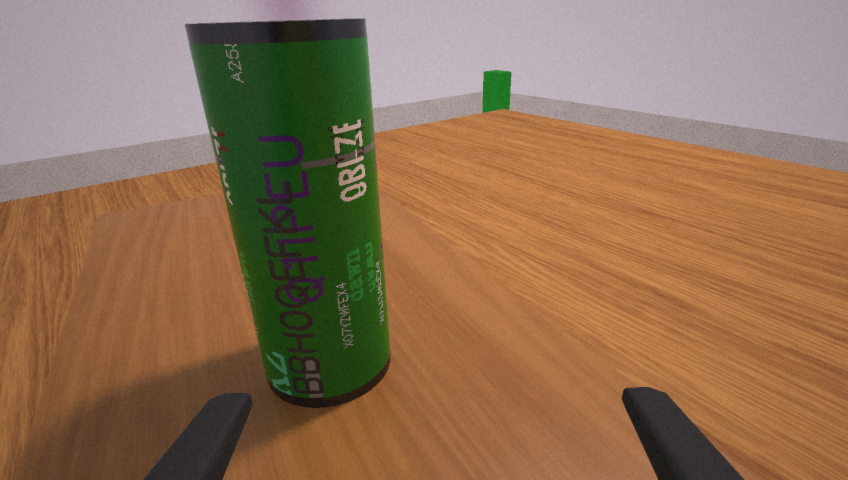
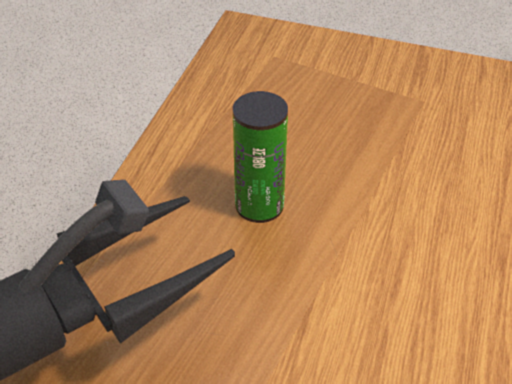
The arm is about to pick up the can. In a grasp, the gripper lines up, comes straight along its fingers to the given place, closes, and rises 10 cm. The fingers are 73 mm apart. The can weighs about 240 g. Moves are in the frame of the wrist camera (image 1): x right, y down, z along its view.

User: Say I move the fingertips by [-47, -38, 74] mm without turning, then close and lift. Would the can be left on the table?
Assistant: No.

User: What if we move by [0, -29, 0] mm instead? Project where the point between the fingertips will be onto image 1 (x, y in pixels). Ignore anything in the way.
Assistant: [435, 249]

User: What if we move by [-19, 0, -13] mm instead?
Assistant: [326, 422]

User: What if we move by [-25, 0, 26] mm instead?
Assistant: [334, 362]
